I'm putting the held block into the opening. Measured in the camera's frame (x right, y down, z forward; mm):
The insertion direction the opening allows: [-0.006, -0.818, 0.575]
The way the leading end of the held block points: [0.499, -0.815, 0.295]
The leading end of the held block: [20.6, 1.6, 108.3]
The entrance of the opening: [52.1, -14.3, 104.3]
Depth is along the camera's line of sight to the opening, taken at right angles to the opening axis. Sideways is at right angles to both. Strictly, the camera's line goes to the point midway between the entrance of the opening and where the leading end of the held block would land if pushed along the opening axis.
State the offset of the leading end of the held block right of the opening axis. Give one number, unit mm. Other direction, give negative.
-34

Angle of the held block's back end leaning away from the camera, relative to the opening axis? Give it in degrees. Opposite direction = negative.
0

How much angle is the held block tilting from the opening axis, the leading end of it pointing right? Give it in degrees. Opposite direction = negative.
34
